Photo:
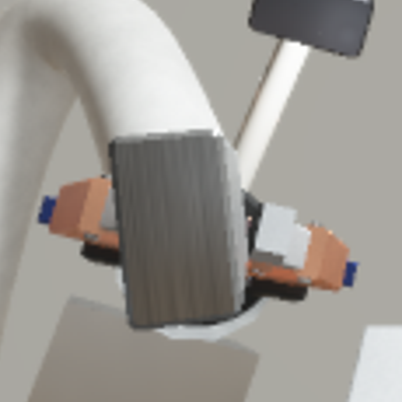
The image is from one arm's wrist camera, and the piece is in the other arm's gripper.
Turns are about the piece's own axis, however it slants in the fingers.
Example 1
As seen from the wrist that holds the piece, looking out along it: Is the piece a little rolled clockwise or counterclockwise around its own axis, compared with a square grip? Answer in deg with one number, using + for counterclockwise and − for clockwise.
-20
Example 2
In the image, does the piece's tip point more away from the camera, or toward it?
Toward
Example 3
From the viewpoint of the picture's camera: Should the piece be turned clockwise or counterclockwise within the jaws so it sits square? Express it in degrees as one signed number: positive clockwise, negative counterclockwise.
20
